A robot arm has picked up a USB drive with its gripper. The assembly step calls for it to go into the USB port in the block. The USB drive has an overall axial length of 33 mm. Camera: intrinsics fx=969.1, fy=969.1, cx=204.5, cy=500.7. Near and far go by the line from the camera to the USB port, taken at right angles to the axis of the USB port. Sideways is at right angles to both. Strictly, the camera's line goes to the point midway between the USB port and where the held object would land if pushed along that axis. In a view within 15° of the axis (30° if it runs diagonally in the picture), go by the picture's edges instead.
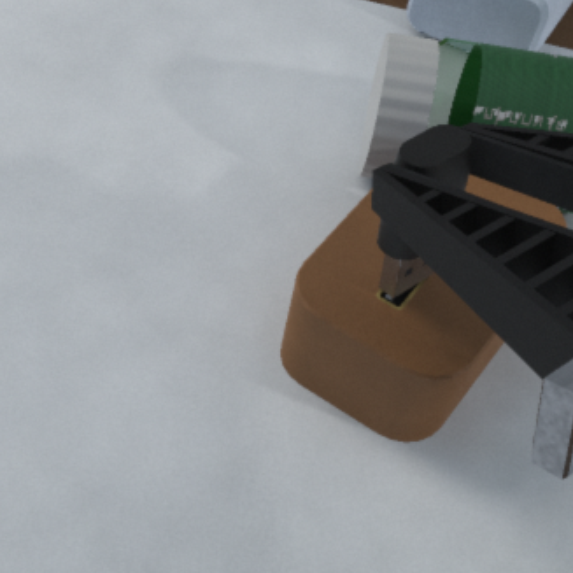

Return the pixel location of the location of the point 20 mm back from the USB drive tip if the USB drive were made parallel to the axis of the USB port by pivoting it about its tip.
(431, 211)

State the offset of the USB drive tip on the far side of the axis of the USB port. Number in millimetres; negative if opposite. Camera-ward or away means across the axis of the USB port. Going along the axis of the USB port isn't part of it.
1

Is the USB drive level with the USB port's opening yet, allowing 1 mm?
Yes

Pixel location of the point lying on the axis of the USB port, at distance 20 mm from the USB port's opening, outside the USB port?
(429, 215)

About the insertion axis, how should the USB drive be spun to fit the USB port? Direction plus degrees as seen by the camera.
CCW 16°

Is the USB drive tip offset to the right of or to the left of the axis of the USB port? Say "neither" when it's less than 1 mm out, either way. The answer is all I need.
neither

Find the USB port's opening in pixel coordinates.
(403, 284)

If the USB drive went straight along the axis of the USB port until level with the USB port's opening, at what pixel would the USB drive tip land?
(405, 282)

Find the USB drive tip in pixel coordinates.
(406, 280)

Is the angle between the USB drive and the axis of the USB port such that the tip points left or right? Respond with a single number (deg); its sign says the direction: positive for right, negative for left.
6

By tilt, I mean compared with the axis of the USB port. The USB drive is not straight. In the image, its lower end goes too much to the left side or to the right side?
right

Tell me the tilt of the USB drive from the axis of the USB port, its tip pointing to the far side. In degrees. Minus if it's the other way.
-4

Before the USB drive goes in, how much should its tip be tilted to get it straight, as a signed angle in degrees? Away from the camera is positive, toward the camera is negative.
+4°

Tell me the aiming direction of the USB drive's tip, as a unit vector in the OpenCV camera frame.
[0.01, 0.55, 0.83]
